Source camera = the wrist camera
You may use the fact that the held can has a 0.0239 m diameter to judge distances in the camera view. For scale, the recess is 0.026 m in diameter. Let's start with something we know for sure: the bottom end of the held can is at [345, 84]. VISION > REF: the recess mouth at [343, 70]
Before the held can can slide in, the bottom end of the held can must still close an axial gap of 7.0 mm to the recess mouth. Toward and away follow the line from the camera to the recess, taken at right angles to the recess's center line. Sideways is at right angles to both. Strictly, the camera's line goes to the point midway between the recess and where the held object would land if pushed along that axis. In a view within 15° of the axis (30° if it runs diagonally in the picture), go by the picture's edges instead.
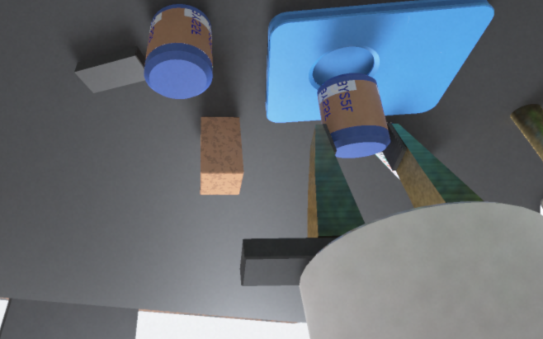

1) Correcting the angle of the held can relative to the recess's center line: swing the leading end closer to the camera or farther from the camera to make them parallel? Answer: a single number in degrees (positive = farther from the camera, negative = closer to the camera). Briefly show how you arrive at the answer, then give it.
If it were straight, the held can would be seen about 51° from end-on
It's seen about 64° from end-on
Its tail end leans 64 - 51 = 13° farther from the camera, so its leading end points closer to the camera
Final answer: 13

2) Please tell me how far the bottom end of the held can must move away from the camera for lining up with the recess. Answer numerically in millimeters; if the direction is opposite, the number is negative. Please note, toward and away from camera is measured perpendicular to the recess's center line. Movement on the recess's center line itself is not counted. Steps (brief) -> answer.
Leading end at [345, 84], recess at [343, 70]
Gap along the axis ≈ 7.0 mm
Pushed straight in, it lands at [341, 73]
Its miss has a component of 1.4 px farther from the camera
Scale that way ≈ 1.5 px/mm
Offset = 1.4 / 1.5 = 0.9 mm
Final answer: -0.9

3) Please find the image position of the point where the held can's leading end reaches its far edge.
[349, 94]

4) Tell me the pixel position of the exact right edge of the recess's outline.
[374, 60]

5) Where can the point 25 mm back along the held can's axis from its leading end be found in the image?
[356, 140]

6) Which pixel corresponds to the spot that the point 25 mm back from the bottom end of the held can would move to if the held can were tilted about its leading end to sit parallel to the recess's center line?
[361, 133]

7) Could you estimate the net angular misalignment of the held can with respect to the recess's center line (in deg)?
14°
